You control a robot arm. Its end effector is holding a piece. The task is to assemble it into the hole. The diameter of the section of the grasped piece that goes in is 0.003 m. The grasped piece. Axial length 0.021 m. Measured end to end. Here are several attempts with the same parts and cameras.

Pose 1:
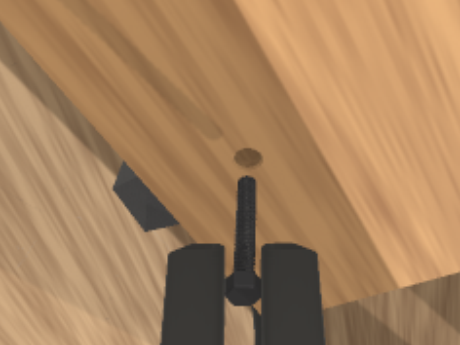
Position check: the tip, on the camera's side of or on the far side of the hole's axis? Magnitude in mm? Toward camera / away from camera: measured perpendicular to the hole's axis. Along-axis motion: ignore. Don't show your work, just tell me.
1.3 mm to the far side
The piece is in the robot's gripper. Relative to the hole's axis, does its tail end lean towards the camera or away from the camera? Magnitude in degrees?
2° towards
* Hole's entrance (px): (247, 159)
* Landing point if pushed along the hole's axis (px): (247, 165)
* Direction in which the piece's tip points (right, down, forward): [0.00, -0.69, 0.72]

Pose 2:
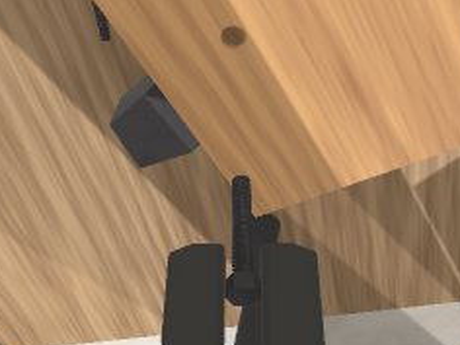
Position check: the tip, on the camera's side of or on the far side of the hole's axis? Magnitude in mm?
7.0 mm to the far side
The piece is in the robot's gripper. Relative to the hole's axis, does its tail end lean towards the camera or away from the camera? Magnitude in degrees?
1° away
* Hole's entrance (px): (232, 37)
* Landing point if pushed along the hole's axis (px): (241, 69)
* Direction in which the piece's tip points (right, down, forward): [-0.04, -0.70, 0.71]

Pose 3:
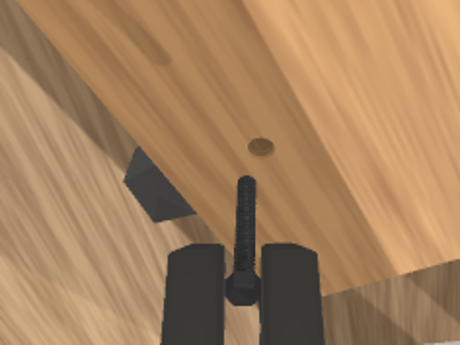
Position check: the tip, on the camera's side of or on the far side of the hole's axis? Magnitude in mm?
1.5 mm to the camera's side
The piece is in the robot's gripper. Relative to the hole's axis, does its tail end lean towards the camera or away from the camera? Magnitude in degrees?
2° towards
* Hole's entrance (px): (260, 148)
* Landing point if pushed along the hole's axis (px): (247, 141)
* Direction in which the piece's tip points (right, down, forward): [0.00, -0.69, 0.72]

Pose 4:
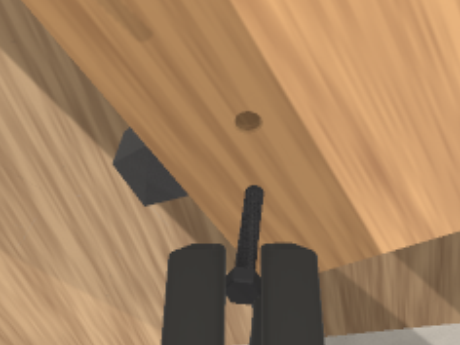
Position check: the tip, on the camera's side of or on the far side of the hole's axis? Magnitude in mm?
4.2 mm to the far side
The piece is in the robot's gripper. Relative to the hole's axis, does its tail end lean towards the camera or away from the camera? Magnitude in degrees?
10° towards
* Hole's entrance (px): (247, 122)
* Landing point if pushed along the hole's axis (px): (253, 140)
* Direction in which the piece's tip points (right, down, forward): [0.06, -0.59, 0.80]

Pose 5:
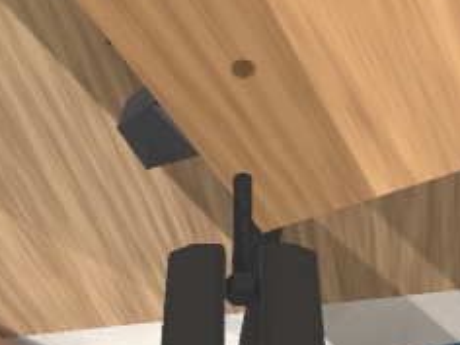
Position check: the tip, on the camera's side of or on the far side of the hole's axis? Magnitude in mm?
0.0 mm
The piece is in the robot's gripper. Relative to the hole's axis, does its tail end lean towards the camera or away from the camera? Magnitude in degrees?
0°
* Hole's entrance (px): (242, 69)
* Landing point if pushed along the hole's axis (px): (242, 69)
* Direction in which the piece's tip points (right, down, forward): [-0.03, -0.73, 0.68]

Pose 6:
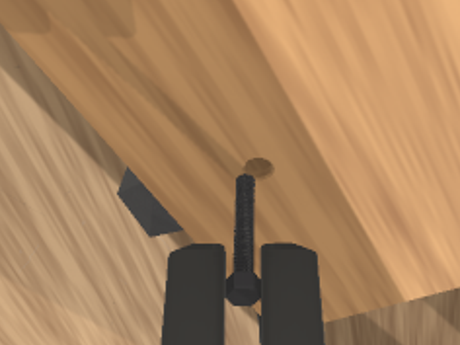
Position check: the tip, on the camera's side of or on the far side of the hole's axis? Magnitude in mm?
2.2 mm to the far side
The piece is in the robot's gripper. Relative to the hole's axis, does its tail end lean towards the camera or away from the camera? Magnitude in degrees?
0°
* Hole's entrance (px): (258, 169)
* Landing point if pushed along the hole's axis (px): (245, 179)
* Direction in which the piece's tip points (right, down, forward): [-0.01, -0.71, 0.70]

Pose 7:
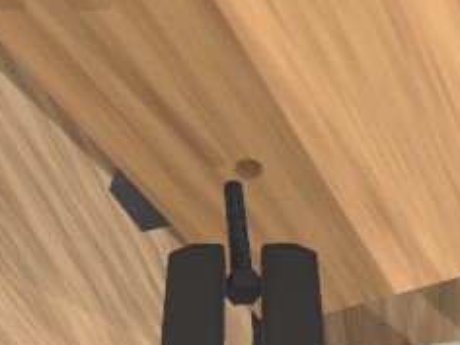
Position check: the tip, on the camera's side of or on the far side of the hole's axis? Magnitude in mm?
1.7 mm to the far side
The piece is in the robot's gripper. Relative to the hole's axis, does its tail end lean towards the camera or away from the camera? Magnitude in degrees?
6° towards
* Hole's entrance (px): (247, 170)
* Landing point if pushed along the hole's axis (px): (233, 177)
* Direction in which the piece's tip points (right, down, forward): [-0.11, -0.65, 0.75]

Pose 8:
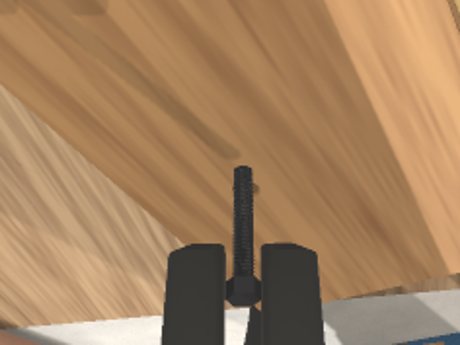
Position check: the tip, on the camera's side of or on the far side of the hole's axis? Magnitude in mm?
7.1 mm to the camera's side
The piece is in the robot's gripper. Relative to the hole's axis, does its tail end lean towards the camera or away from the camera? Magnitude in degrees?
0°
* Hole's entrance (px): (245, 190)
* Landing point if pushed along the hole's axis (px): (243, 163)
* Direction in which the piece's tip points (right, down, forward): [-0.02, -0.80, 0.60]
